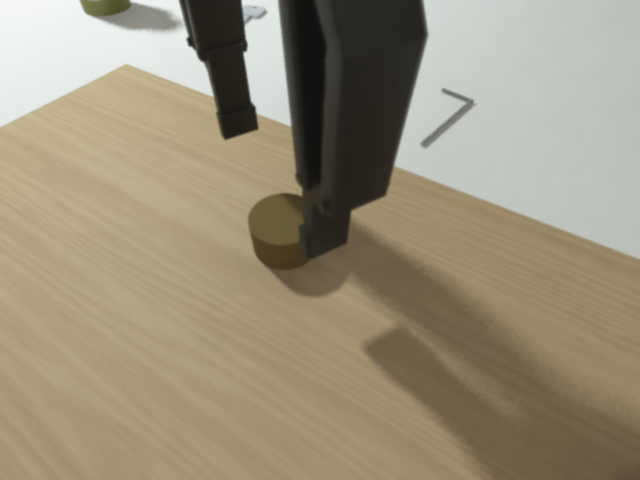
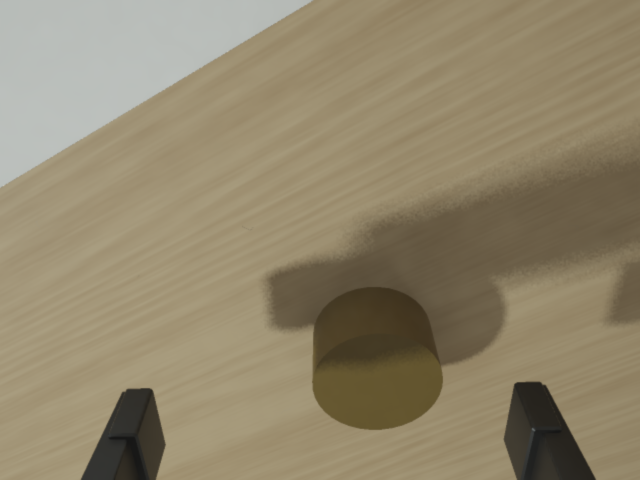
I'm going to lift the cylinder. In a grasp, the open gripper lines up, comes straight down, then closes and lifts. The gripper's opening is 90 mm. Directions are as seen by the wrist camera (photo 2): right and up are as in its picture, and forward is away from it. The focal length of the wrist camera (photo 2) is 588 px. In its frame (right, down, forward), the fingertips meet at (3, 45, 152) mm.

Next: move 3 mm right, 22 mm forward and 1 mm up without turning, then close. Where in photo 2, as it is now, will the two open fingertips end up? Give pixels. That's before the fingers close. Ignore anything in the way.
(192, 391) and (495, 386)

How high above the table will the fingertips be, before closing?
16 mm

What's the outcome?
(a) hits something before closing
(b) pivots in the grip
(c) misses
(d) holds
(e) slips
d
